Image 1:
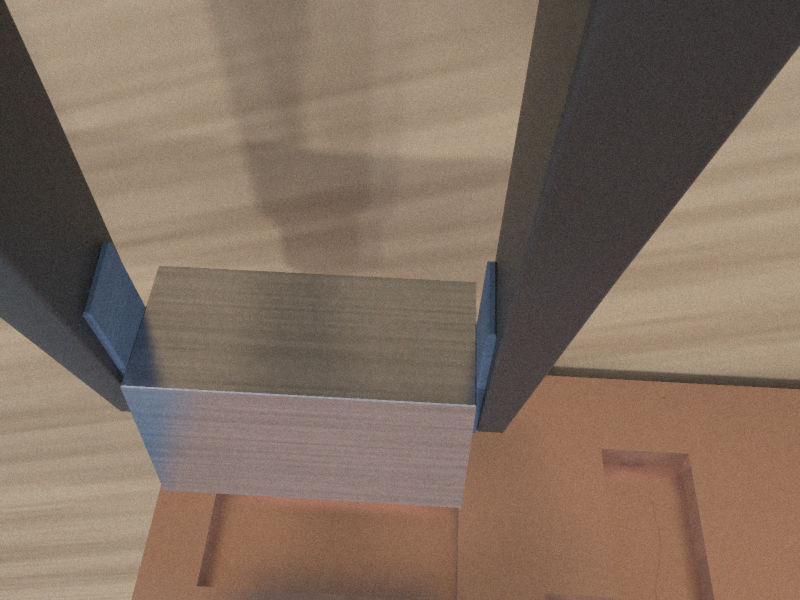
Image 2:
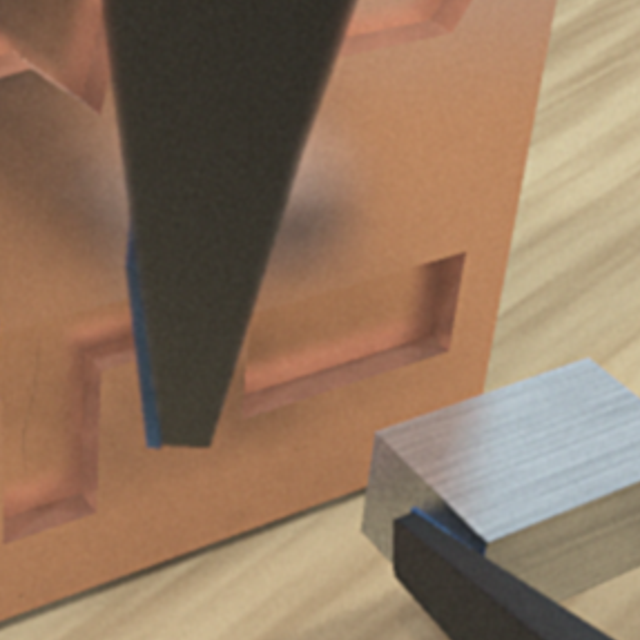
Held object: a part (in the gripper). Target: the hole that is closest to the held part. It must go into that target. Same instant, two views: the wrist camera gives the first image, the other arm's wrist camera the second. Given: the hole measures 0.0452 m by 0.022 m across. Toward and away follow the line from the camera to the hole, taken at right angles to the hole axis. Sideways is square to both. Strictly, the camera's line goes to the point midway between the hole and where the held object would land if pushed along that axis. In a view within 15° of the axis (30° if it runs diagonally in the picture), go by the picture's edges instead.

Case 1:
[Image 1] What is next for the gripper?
It's lined up and straight, so push it straight in.
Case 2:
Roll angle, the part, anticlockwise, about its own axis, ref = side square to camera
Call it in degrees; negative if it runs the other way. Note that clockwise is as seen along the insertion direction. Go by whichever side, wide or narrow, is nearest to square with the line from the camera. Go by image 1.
-12.3
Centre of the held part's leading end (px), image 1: (320,439)
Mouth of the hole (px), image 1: (333,534)
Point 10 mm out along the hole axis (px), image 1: (330,509)
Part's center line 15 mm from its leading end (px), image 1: (313,383)
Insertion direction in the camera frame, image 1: [-0.01, 0.64, 0.77]
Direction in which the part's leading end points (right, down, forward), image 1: [-0.01, 0.64, 0.77]
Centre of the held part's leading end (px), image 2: (476,442)
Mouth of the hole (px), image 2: (355,334)
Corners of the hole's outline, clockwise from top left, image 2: (251,314), (466,251), (449,351), (241,419)
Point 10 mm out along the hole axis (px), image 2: (389,364)
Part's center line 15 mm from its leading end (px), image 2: (537,498)
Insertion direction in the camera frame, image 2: [-0.52, -0.47, 0.71]
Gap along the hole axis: 33.0 mm
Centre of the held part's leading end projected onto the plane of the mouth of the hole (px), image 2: (357,334)
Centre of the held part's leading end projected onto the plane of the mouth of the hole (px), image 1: (330,533)
